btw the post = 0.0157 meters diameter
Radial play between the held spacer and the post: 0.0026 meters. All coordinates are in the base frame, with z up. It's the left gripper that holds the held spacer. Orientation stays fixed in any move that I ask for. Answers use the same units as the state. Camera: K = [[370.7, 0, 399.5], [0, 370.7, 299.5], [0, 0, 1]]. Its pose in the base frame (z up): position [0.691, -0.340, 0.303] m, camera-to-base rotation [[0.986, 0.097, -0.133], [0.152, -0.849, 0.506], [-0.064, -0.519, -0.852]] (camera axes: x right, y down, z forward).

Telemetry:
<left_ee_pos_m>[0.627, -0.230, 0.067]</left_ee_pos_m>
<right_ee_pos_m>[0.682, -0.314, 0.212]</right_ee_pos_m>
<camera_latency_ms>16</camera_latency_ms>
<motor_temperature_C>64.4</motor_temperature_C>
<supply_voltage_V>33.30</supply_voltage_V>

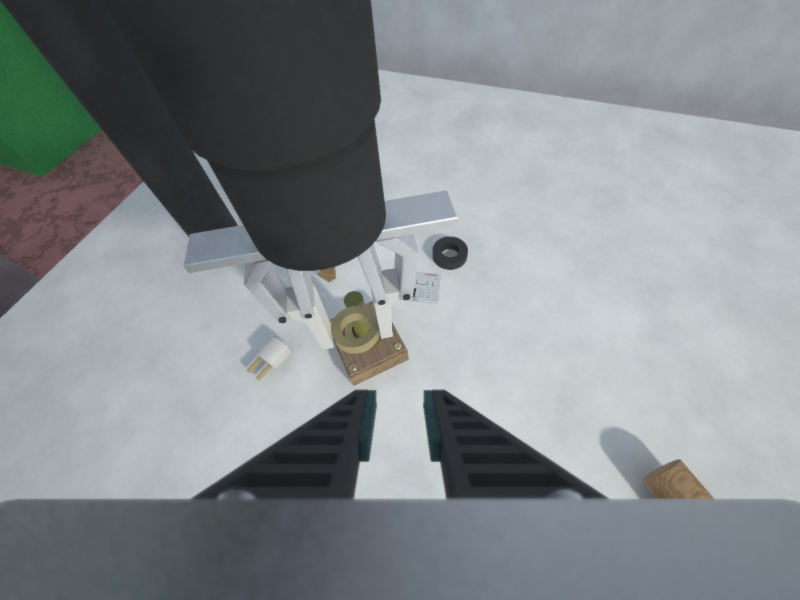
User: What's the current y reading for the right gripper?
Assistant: -0.314
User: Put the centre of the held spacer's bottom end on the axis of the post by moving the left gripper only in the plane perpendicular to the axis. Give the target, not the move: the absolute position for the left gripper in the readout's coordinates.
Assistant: [0.616, -0.198, 0.067]
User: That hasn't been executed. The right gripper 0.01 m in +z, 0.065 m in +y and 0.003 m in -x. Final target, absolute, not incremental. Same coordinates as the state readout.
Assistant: [0.679, -0.249, 0.222]
